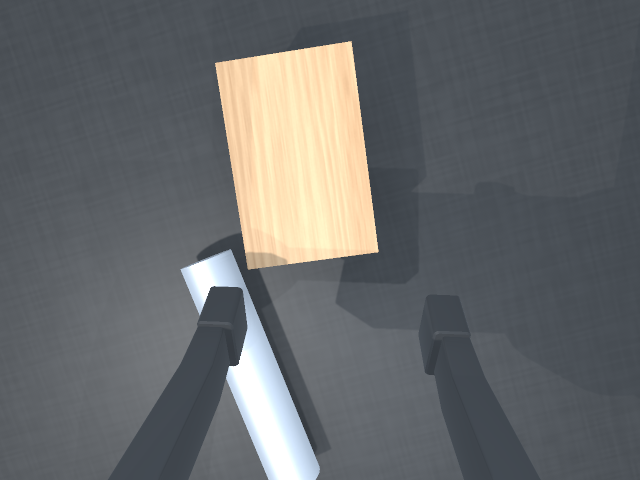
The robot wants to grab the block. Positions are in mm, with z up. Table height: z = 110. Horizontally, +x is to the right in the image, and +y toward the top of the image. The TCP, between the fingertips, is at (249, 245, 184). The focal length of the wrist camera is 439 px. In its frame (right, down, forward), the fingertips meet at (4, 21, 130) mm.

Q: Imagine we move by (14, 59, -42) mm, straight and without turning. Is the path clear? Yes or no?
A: No

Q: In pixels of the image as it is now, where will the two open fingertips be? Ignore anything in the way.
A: (302, 128) and (441, 131)

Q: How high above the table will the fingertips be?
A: 32 mm
